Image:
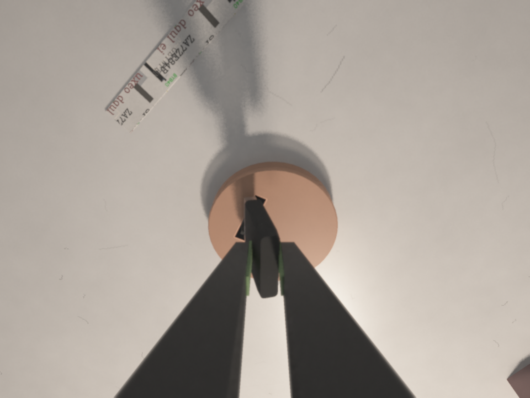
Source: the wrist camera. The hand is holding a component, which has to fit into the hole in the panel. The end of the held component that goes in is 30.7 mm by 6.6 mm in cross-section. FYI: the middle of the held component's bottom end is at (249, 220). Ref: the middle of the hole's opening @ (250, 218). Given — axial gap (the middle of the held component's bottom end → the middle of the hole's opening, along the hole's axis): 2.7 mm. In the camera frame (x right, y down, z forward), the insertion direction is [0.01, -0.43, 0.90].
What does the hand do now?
Swing the component's rear end 15° left, pivoting on its leading end. Roll it 24° clockwise, as seen from its rear end. Then slide it straight in.
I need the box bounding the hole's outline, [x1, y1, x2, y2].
[234, 194, 266, 241]
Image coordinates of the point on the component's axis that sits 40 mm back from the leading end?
(266, 261)
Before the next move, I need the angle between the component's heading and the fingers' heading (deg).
16°
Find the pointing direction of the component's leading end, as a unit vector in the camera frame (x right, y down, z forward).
[-0.24, -0.42, 0.88]
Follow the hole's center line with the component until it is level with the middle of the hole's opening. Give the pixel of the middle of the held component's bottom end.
(249, 218)
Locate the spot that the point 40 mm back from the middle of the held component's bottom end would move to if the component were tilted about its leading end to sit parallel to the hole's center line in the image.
(245, 262)
